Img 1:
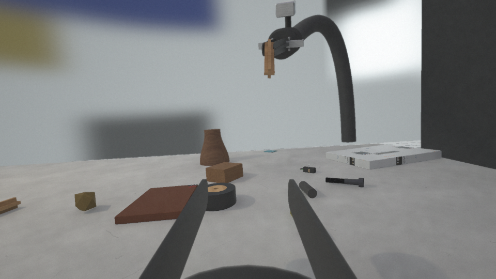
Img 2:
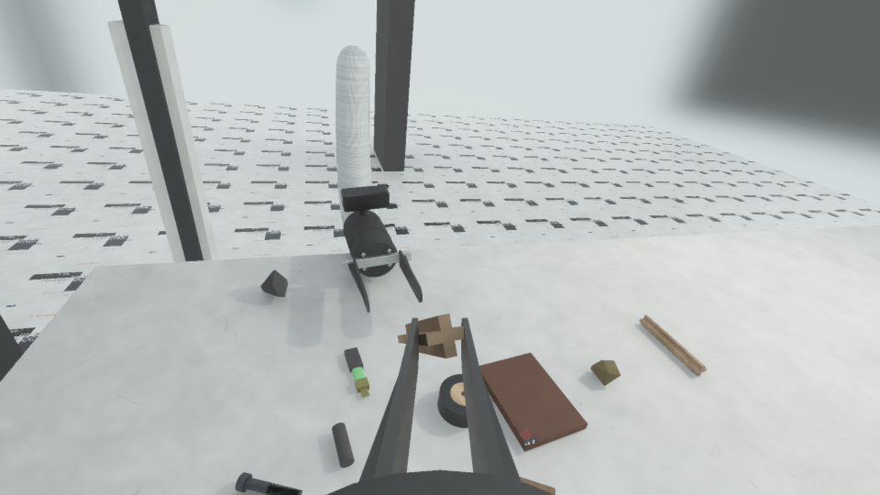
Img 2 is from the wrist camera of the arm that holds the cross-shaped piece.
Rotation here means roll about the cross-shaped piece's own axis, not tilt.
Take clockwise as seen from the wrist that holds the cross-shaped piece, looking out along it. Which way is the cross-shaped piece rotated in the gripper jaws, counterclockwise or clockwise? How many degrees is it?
counterclockwise, 10.9 degrees
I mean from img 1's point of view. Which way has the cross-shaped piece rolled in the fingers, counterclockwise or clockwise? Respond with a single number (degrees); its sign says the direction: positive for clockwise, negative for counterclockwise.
10.9
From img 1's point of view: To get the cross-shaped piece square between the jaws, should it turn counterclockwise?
yes
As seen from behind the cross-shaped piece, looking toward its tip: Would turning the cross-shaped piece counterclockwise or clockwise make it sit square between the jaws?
clockwise
